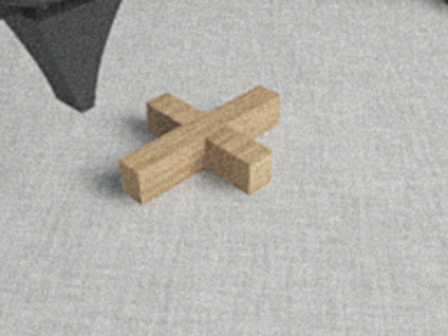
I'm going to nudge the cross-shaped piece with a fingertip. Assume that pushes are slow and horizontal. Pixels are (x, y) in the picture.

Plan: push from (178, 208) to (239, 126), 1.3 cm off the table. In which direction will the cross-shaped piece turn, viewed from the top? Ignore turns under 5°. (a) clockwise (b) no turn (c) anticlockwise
c
